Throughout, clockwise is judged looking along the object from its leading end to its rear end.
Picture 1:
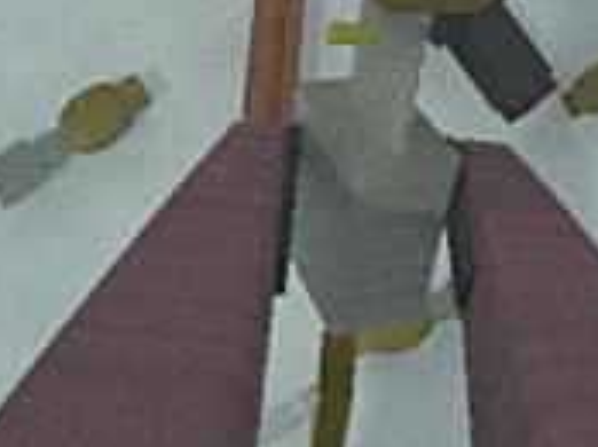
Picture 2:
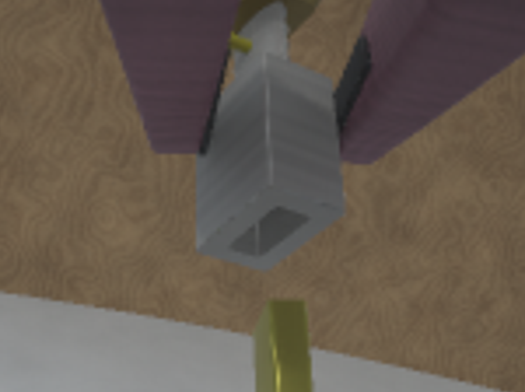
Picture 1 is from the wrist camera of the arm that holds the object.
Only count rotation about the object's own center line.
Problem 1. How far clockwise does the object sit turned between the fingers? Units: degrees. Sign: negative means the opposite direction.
22

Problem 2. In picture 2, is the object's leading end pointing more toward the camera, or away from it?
Toward

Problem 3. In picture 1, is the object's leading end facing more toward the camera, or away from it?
Away
